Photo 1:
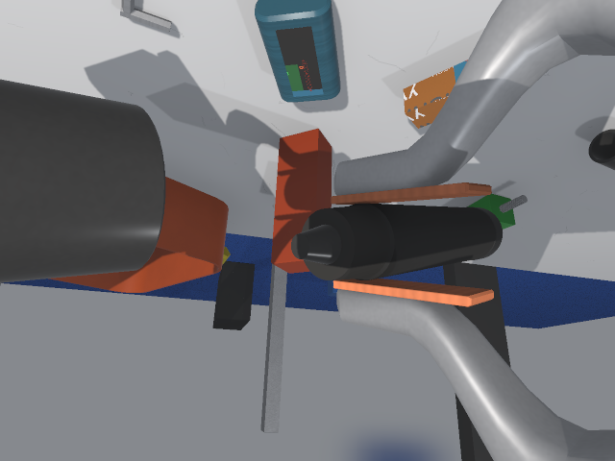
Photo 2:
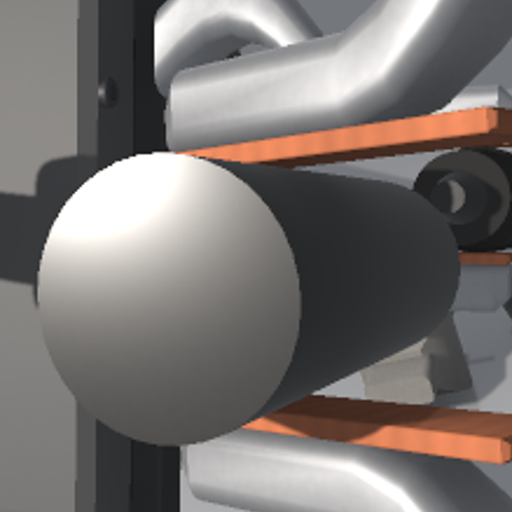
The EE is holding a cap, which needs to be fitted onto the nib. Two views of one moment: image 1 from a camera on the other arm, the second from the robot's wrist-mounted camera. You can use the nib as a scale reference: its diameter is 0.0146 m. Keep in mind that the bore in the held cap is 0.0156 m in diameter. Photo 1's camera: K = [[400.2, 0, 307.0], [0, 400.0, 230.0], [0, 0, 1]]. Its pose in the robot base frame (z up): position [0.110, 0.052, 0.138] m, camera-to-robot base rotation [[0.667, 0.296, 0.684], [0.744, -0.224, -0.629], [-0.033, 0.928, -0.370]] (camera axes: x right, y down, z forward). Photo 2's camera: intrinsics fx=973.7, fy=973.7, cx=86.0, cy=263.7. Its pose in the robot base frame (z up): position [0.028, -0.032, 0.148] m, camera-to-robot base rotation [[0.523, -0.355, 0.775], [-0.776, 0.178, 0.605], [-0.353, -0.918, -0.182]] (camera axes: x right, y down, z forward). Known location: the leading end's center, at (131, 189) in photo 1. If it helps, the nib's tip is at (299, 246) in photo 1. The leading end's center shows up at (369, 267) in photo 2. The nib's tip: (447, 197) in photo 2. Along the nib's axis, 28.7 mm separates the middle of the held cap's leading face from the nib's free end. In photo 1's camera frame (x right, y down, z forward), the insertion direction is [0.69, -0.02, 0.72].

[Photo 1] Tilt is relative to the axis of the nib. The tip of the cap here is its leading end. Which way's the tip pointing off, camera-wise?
Toward the camera.

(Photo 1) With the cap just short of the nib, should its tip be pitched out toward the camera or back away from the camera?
Back away from the camera

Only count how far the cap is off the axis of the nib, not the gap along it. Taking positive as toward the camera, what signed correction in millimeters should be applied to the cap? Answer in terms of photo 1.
-1.0 mm

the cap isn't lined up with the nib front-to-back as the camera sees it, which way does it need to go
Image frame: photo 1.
back, away from the camera

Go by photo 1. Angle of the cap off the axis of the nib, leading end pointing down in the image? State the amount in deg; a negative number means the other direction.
0

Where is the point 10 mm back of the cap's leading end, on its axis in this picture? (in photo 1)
(27, 184)

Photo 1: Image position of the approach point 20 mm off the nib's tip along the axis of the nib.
(194, 254)

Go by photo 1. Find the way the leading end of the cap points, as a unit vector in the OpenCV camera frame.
[0.72, -0.02, 0.69]

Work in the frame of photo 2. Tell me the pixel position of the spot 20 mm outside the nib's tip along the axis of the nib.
(404, 193)

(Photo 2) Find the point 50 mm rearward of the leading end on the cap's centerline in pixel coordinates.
(160, 299)

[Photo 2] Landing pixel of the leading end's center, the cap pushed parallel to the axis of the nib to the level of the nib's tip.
(437, 258)

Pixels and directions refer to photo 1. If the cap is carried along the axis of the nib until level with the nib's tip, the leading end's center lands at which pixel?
(303, 197)
